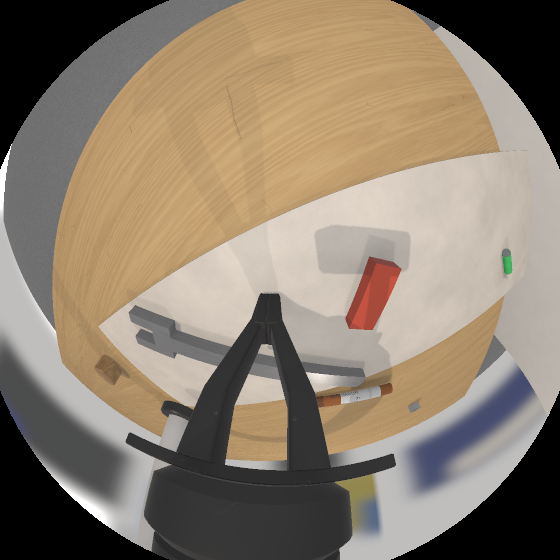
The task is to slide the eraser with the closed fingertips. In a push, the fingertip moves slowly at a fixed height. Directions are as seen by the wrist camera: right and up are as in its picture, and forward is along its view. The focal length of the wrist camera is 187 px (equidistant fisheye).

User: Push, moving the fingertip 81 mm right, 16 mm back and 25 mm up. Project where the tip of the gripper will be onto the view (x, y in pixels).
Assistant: (379, 270)

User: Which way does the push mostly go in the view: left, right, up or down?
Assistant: right

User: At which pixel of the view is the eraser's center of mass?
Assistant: (372, 296)

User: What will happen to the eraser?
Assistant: It slides, and turns clockwise by about 35° (seen from above).
